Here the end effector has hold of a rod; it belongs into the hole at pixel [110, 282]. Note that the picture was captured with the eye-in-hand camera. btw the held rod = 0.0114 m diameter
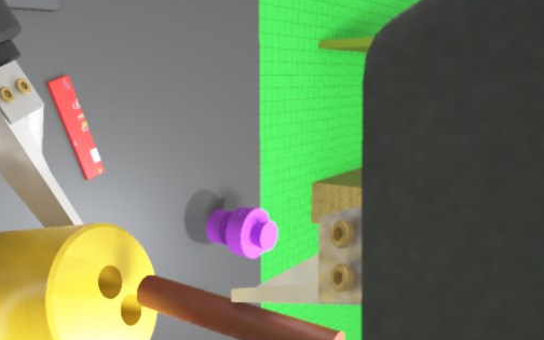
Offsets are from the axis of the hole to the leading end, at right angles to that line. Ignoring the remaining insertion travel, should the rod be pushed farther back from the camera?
No.

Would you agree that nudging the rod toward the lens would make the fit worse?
No

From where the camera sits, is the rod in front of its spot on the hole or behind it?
behind

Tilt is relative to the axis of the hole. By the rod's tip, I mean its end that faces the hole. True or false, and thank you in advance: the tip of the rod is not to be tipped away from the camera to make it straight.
True

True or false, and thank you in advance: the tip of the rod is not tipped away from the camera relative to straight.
False

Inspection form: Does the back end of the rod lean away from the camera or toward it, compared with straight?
The back end leans 3° toward the camera.

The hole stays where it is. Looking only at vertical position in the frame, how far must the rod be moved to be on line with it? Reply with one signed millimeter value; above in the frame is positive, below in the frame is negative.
+3 mm

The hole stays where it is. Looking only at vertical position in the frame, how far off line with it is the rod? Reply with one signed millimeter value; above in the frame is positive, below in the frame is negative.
-3 mm

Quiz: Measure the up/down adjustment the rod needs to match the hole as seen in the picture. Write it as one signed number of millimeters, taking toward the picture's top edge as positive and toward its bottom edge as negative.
+3 mm

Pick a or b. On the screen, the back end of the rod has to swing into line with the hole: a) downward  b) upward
b
